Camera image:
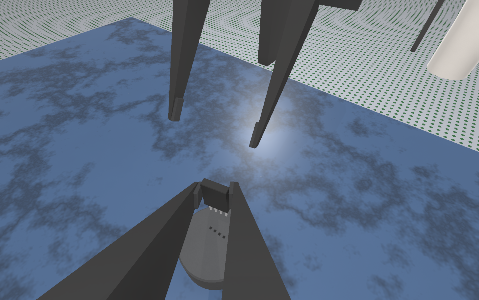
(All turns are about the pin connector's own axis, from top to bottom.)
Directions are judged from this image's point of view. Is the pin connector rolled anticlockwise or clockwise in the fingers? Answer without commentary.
clockwise
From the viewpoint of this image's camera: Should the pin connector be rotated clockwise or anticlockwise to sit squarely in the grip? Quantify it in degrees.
anticlockwise, 23°
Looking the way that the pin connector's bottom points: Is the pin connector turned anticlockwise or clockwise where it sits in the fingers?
clockwise
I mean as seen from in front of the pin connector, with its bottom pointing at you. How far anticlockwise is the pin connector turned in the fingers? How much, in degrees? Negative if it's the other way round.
23
